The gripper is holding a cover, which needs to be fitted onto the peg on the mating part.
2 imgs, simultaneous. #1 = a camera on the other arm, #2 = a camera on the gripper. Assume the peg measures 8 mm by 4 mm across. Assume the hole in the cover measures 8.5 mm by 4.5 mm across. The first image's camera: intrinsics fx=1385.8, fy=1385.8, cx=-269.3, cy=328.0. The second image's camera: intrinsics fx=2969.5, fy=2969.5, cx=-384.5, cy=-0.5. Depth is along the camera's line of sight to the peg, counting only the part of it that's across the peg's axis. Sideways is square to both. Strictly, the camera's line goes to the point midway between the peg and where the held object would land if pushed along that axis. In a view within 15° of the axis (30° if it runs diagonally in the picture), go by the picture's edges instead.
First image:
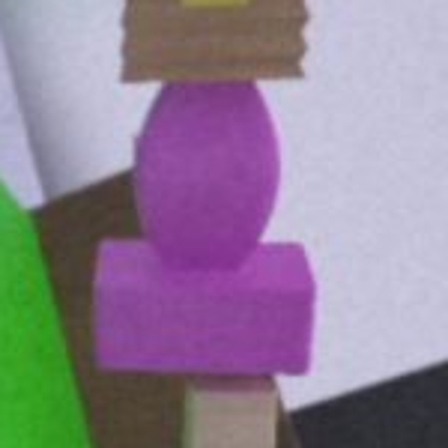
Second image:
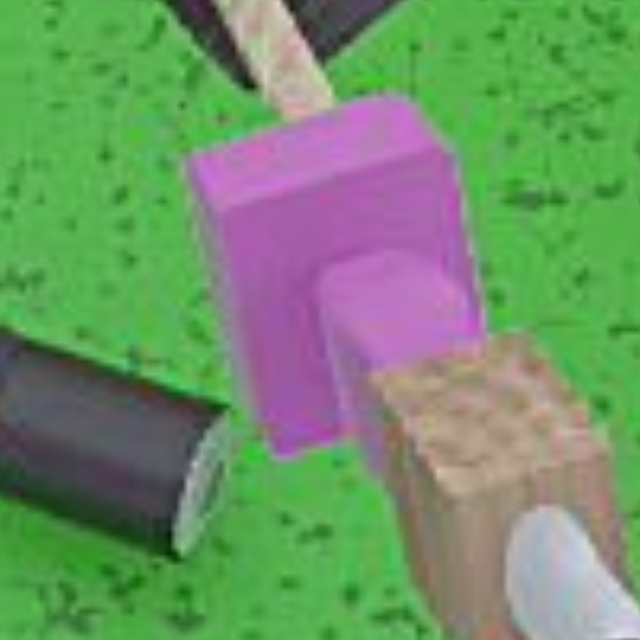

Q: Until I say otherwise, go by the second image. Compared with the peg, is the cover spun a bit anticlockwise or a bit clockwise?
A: clockwise
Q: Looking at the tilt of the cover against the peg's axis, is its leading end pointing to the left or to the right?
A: left
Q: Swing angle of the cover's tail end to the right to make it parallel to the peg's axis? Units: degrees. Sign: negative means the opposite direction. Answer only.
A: -5
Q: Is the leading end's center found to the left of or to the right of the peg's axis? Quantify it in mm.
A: 3.4 mm left
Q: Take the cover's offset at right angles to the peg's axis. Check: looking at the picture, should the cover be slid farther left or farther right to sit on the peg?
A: Farther right
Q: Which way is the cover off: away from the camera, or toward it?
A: away
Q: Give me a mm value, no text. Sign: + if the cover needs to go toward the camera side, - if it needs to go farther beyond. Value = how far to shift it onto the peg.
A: 2.4
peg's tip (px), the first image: (231, 386)
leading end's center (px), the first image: (198, 344)
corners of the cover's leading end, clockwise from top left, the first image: (99, 315), (297, 320), (311, 377), (92, 369)
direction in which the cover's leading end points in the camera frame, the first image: [0.07, 0.94, 0.33]
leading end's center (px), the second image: (316, 242)
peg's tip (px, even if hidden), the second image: (335, 169)
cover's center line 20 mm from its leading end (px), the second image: (424, 397)
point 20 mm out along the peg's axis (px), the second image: (417, 322)
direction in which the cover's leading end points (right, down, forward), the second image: [-0.12, -0.40, 0.91]
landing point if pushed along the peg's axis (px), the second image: (304, 218)
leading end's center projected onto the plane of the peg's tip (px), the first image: (196, 376)
